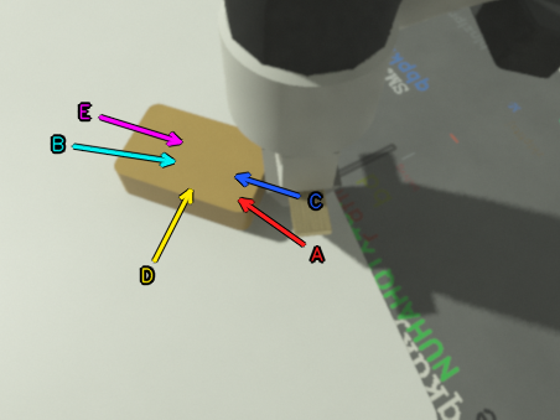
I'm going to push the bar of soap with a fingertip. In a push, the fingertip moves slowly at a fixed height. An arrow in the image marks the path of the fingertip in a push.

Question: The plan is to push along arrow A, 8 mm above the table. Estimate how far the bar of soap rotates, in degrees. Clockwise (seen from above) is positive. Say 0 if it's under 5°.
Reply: 0

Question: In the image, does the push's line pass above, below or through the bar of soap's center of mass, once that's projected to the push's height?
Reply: Through it

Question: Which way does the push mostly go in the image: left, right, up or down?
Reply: left

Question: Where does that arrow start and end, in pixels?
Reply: From [303, 244] to [241, 200]
